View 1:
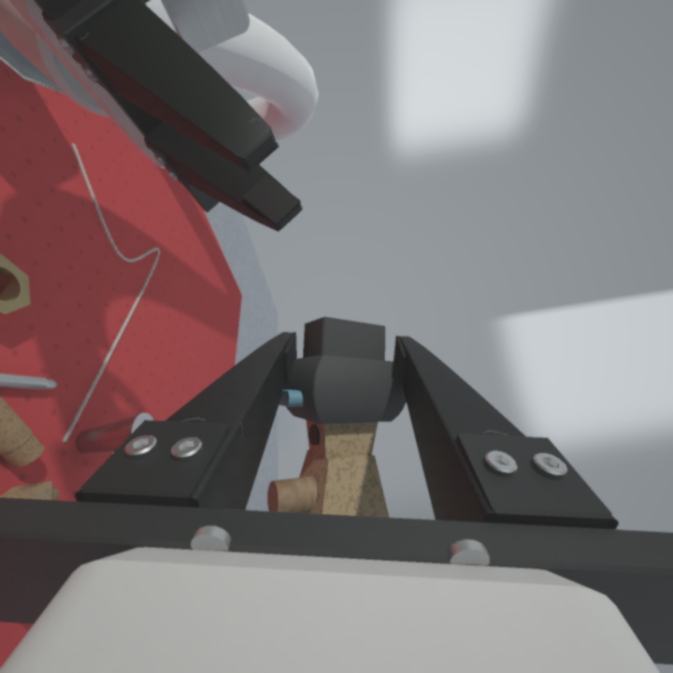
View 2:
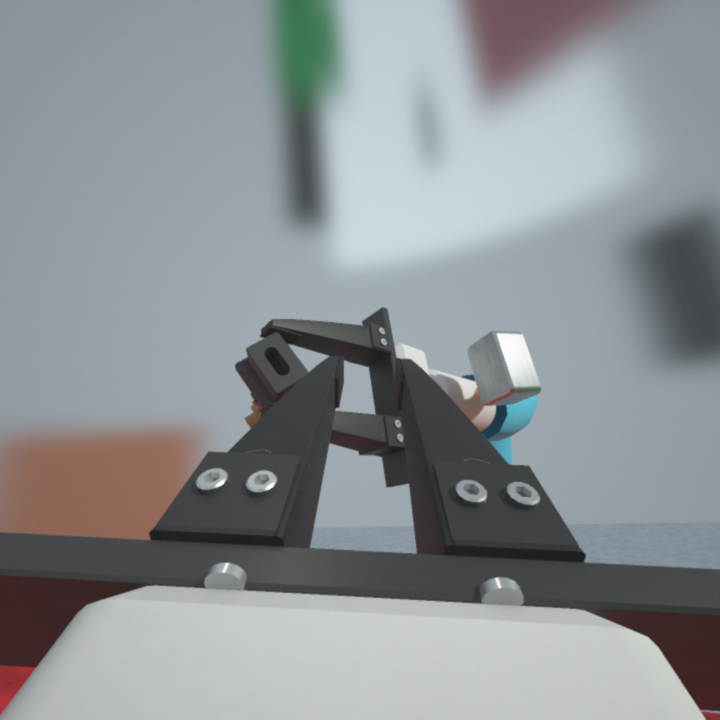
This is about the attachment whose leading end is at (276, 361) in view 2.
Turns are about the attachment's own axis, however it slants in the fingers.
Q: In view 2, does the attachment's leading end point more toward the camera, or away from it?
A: toward
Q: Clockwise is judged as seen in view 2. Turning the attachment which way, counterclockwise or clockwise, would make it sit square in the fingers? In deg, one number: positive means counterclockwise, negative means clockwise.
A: -31.0
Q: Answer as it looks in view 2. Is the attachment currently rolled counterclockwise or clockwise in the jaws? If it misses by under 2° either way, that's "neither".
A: counterclockwise
